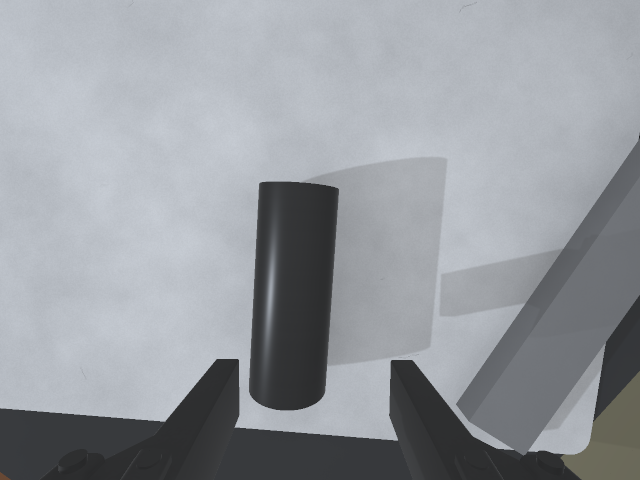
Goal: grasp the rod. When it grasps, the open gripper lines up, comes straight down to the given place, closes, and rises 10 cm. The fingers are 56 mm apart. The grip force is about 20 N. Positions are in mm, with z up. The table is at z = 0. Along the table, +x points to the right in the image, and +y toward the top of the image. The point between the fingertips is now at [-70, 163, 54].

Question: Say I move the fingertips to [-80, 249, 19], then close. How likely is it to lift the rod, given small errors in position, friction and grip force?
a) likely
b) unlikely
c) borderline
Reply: c

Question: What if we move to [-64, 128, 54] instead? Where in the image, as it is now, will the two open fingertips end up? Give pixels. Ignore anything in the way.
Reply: [256, 477] and [403, 477]

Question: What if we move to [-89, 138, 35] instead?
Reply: [207, 418] and [335, 419]

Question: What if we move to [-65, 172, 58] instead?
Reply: [249, 369] and [407, 370]

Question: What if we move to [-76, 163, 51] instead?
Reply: [223, 383] and [370, 384]
